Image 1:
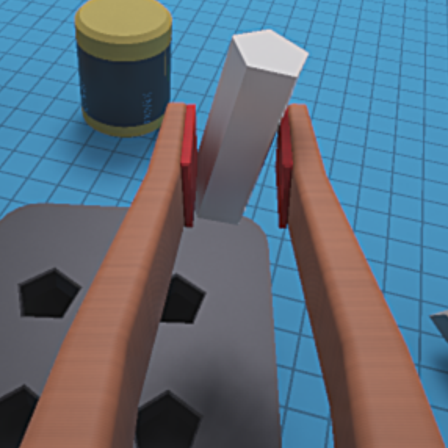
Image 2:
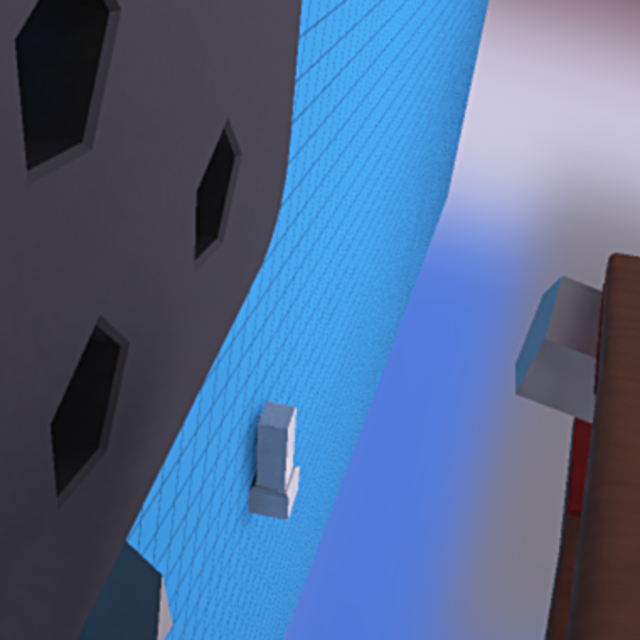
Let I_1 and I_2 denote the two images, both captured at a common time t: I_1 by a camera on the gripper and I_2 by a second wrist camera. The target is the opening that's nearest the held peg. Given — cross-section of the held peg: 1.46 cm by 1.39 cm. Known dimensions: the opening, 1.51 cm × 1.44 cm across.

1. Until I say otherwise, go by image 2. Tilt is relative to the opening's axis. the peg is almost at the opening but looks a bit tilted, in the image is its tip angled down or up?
its tip is angled up.
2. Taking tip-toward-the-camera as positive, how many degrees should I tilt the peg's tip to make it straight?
-5.4 degrees
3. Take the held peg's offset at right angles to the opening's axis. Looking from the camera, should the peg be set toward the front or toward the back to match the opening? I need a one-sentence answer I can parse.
It should be set toward the front.
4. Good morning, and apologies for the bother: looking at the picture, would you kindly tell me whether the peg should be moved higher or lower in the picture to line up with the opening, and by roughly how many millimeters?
Higher, by 6.6 mm
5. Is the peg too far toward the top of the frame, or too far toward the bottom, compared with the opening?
Too far toward the bottom
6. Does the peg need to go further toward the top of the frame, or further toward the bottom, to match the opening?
Further toward the top
